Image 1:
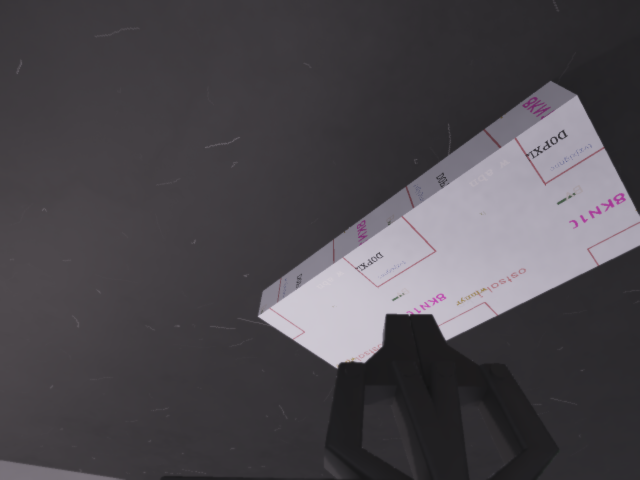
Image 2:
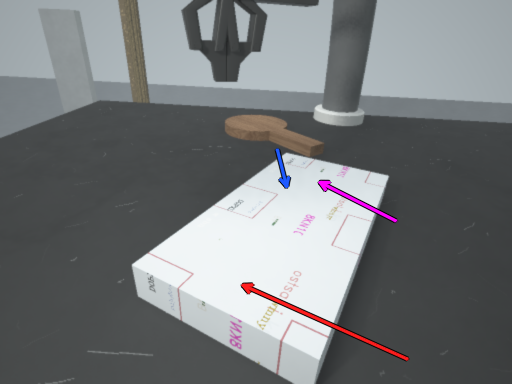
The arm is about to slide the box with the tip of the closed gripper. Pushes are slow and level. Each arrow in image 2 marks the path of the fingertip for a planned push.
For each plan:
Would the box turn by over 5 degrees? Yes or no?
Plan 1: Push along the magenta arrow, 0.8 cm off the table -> Yes
